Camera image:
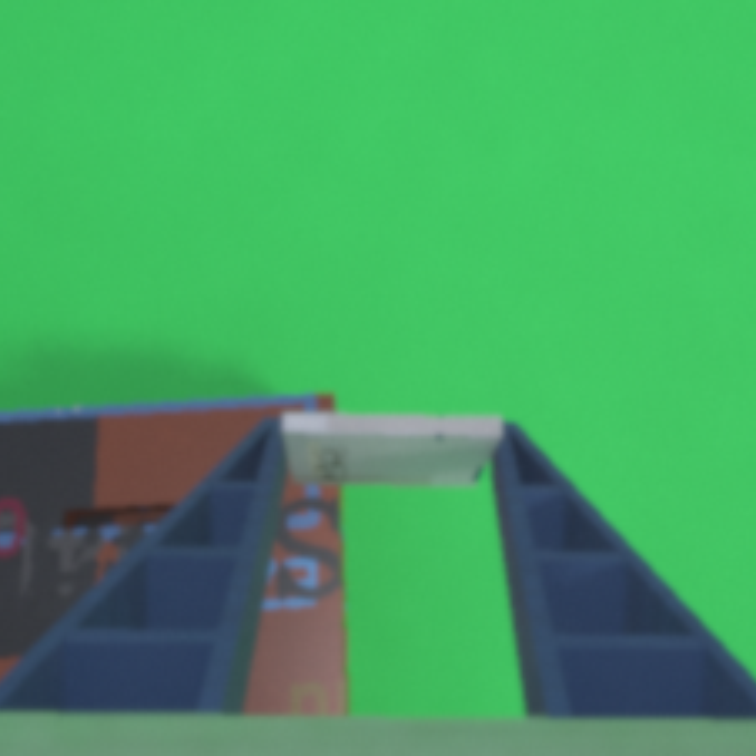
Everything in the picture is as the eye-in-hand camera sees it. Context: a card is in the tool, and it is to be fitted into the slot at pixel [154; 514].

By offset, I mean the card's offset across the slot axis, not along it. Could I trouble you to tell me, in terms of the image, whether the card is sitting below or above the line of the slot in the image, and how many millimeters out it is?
Above, 4.0 mm
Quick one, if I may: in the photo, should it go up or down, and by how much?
Down, 4.0 mm
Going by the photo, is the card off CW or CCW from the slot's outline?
It's off 4° CW.
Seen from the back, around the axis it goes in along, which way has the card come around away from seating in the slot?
Clockwise
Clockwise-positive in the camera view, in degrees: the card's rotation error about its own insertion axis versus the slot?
4°
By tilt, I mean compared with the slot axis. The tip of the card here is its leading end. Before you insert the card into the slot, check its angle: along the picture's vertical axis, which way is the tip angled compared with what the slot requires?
Down
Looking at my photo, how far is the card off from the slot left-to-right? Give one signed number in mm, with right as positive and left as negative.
+31.2 mm
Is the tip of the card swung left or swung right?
It's swung left.
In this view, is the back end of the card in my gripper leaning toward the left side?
No
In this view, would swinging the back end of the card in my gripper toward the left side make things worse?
No
